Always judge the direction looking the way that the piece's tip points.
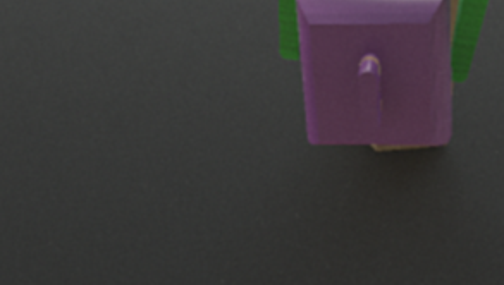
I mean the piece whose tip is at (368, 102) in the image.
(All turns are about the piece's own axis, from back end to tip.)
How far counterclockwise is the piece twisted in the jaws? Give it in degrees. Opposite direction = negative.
-9
